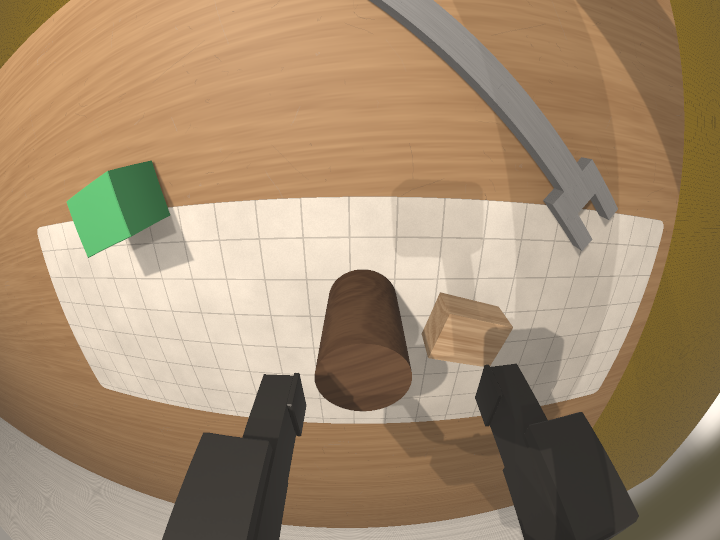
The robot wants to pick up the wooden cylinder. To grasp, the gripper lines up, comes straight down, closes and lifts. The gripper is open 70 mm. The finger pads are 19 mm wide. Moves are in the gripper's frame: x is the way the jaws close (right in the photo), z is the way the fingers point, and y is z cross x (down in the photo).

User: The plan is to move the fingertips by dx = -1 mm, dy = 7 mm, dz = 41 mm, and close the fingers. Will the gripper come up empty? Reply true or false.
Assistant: false
